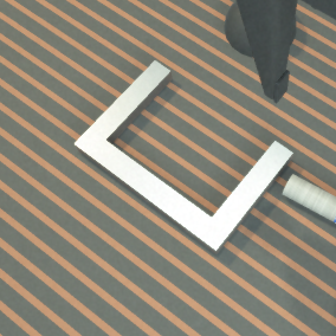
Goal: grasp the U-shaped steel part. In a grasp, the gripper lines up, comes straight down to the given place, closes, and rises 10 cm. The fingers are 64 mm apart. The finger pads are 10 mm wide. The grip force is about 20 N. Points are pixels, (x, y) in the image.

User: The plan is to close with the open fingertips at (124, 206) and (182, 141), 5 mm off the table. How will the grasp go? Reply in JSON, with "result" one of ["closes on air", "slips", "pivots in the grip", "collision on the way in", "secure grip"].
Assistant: {"result": "secure grip"}
